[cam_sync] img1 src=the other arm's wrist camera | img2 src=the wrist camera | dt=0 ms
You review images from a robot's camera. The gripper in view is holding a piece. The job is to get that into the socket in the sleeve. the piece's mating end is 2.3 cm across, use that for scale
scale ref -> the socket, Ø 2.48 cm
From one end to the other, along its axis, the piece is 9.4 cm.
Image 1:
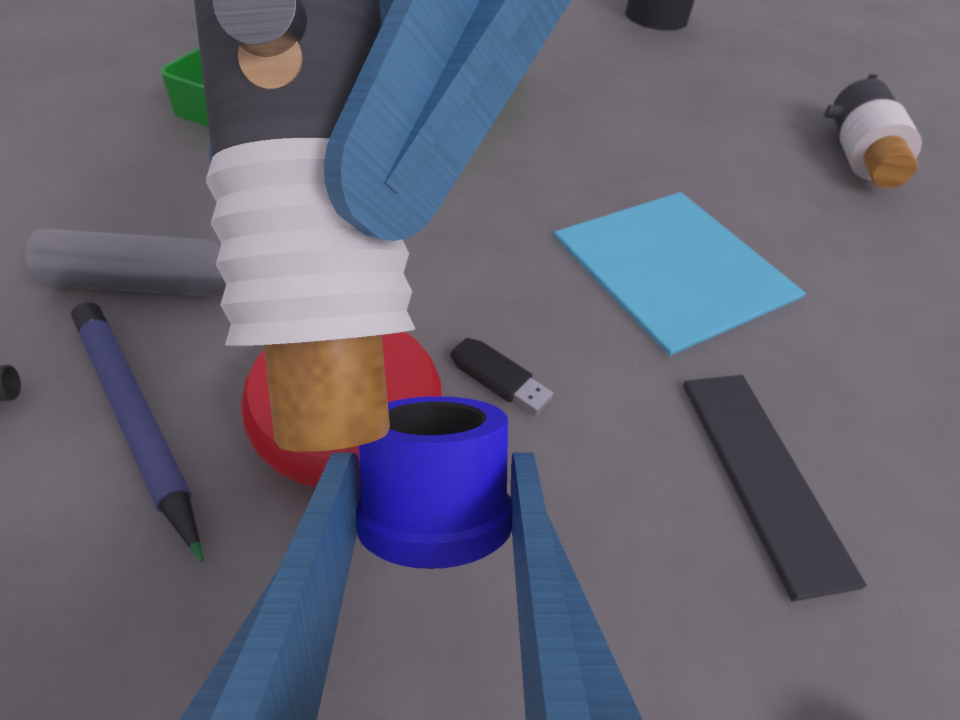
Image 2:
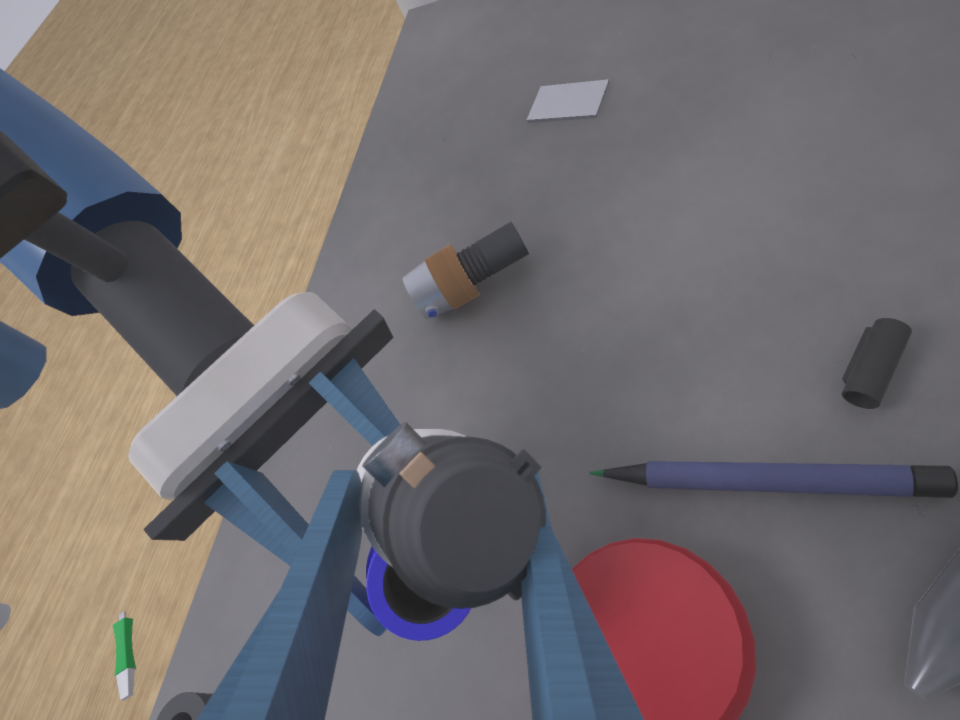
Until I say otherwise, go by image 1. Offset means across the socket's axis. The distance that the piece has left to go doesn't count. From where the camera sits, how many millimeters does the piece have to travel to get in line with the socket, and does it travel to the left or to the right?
22.4 mm, to the right

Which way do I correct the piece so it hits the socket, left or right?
right

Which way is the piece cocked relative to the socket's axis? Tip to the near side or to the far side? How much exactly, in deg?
near side, 8°

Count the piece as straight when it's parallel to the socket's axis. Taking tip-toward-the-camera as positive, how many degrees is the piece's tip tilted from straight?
8 degrees

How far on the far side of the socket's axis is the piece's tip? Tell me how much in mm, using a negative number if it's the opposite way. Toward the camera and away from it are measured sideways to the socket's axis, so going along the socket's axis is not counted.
-24.2

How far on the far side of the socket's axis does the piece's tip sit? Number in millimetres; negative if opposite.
-24.2

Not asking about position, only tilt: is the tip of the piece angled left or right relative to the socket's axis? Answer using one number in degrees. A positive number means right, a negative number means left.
3

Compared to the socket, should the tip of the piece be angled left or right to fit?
Left.
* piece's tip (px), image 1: (333, 437)
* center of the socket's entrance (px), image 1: (433, 417)
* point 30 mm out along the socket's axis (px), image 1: (431, 297)
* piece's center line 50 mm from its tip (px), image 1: (308, 188)
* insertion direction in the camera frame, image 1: [0.00, 0.97, 0.24]
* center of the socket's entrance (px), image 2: (422, 582)
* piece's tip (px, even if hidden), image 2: (404, 484)
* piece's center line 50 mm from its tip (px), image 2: (433, 501)
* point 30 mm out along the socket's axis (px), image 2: (426, 604)
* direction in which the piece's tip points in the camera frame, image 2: [-0.26, 0.10, 0.96]
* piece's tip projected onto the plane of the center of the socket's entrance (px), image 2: (404, 484)
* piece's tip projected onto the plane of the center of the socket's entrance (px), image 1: (335, 458)

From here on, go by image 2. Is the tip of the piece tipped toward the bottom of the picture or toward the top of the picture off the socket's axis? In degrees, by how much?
up, 2°

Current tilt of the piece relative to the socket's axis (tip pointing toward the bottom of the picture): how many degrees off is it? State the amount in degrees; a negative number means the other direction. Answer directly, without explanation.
-2
